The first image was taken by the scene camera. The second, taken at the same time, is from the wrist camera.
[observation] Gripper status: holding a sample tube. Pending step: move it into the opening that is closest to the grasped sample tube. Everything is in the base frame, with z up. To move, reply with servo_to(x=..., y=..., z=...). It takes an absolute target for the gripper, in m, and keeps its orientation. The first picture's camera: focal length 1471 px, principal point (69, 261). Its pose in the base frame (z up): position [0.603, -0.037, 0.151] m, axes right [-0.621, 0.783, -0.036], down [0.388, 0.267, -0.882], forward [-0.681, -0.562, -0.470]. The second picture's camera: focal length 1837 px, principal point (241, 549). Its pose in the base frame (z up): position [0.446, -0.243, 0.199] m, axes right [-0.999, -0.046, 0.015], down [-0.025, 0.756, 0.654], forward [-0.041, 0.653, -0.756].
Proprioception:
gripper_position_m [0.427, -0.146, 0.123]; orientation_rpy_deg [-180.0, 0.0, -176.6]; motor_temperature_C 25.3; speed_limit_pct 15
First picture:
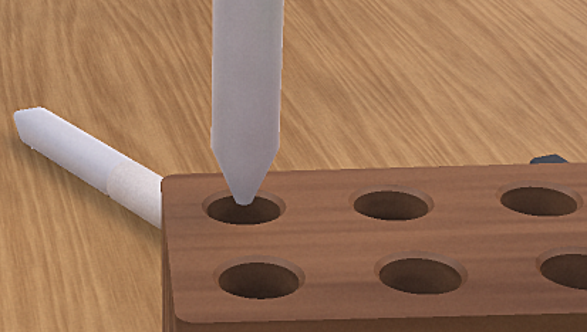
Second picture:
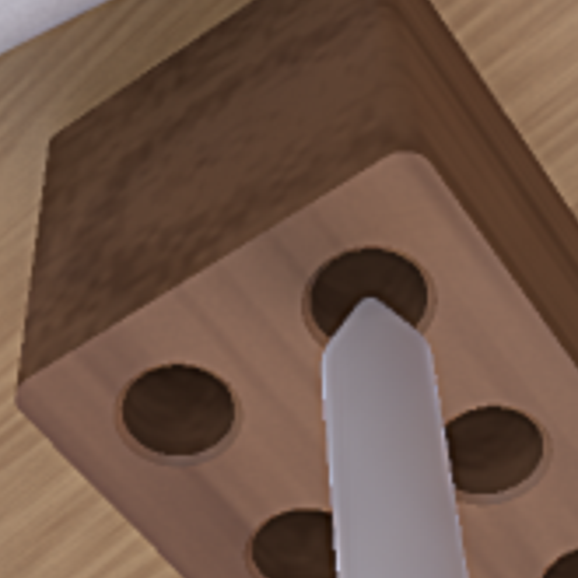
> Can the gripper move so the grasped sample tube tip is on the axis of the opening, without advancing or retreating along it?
servo_to(x=0.427, y=-0.146, z=0.123)
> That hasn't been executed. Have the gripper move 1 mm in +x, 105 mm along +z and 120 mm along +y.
servo_to(x=0.428, y=-0.026, z=0.228)
